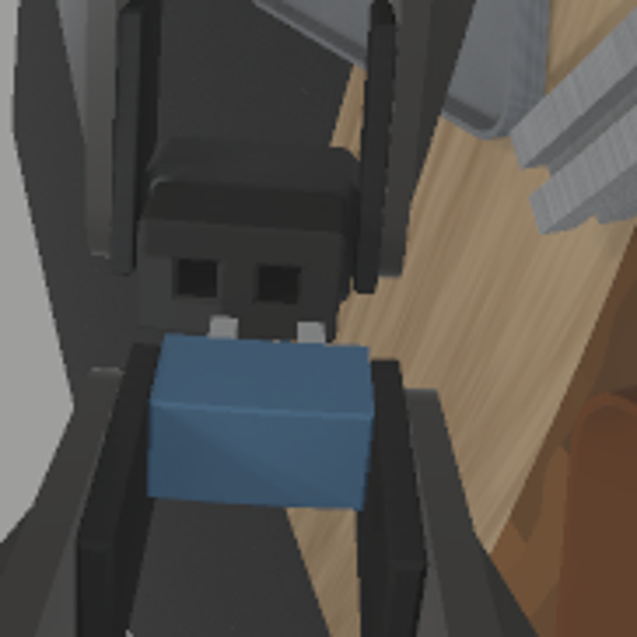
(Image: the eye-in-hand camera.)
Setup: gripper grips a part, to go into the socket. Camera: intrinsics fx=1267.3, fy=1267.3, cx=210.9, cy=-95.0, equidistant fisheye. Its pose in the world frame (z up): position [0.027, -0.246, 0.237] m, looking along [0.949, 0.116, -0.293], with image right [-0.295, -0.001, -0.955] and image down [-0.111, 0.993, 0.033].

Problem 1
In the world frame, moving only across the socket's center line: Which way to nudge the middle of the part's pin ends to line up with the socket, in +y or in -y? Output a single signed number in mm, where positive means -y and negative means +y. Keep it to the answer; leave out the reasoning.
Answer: 2.0

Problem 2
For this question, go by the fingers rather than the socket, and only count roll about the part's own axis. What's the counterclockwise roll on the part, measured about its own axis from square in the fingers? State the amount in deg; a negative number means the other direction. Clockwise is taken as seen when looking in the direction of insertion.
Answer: 0

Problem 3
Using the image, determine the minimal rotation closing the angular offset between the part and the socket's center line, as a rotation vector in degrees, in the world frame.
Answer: [0, 2, 1]

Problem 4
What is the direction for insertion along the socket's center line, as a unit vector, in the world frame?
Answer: [0.92, 0.00, -0.39]

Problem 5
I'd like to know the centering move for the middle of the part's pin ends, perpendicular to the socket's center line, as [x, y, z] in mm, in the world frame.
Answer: [1.3, -2.0, 3.0]

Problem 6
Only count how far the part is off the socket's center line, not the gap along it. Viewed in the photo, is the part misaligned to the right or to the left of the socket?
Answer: Right

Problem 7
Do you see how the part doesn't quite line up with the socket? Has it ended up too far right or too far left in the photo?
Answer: It's ended up too far right.

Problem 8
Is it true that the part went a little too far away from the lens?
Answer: Yes

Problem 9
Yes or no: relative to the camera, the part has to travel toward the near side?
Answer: Yes
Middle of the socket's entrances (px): (237, 284)
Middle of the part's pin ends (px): (267, 331)
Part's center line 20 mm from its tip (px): (259, 442)
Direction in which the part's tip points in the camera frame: [0.07, -0.13, 0.99]
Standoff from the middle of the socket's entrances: 6.3 mm
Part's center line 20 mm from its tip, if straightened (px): (251, 440)
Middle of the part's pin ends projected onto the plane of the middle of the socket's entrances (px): (271, 303)
